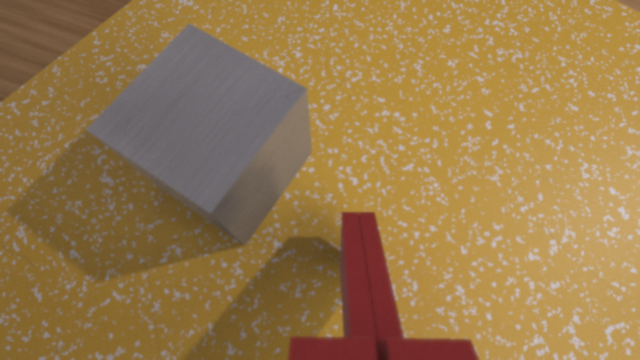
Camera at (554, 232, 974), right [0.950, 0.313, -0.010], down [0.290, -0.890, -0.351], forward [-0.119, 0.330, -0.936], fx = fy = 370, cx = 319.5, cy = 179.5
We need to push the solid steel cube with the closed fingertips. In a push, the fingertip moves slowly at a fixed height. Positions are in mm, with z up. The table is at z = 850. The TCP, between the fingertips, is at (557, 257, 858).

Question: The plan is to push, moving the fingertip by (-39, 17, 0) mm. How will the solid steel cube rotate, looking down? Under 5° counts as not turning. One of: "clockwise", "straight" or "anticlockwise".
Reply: anticlockwise
